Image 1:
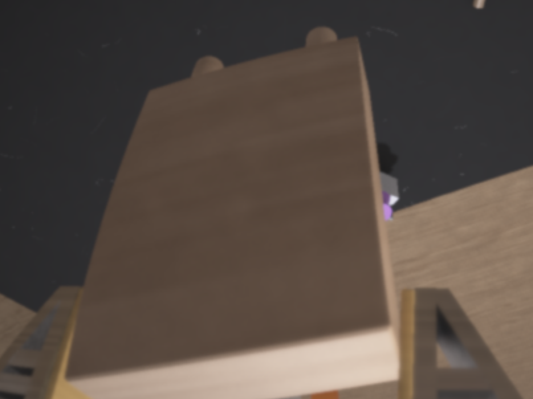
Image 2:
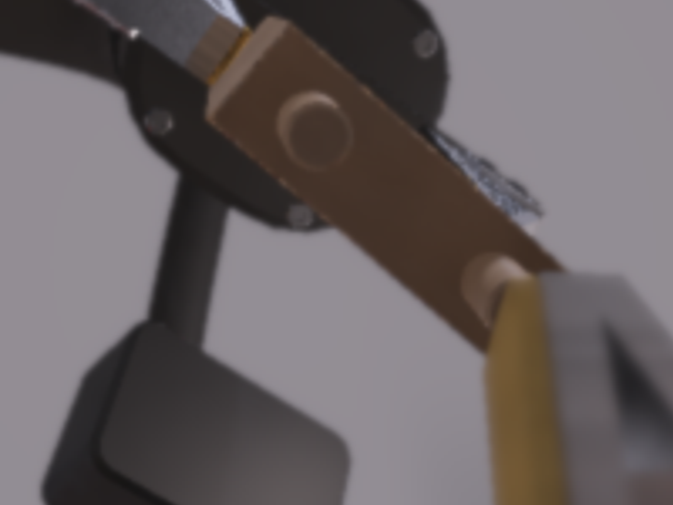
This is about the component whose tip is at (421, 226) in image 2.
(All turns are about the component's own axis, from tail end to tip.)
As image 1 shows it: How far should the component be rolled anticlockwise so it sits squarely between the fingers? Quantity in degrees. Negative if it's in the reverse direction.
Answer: -6

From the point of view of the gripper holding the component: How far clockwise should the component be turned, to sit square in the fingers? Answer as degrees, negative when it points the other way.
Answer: 6

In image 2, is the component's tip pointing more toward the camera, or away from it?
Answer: Toward
